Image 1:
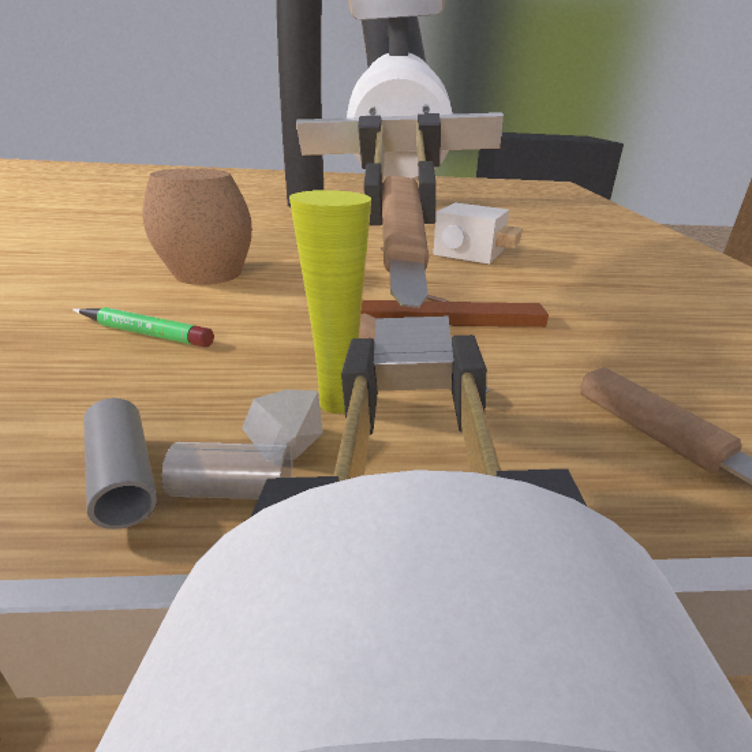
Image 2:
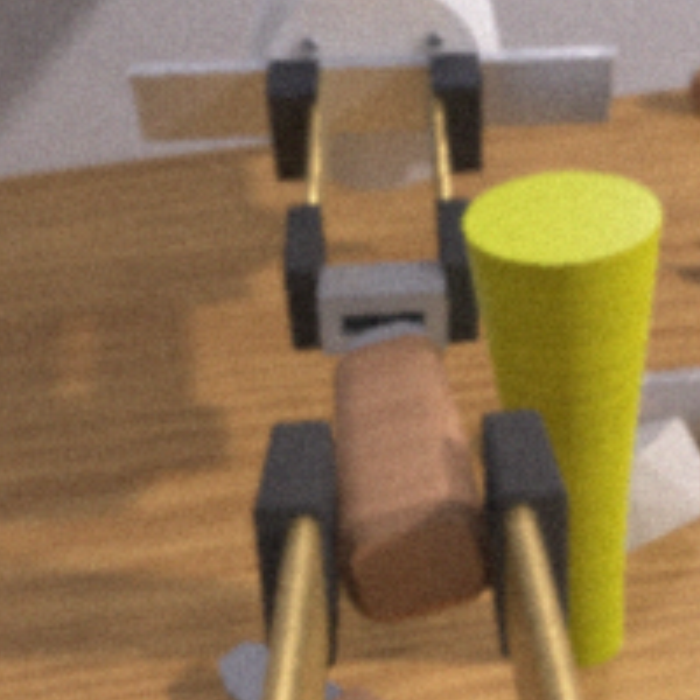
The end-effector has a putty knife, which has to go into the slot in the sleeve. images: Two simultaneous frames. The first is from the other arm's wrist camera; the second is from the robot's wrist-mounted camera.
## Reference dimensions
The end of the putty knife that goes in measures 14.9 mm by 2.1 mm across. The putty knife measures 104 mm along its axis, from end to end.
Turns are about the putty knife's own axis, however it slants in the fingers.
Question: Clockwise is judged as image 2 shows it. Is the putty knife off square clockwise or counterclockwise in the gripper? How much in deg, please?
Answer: counterclockwise, 13°
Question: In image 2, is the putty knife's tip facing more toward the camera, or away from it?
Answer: away
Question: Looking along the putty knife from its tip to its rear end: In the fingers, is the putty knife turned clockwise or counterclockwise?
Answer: clockwise
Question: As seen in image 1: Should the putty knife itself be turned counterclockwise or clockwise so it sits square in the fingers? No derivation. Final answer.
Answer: counterclockwise
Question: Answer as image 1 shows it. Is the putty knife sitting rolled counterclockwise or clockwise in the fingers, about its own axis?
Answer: clockwise
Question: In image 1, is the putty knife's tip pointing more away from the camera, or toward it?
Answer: toward
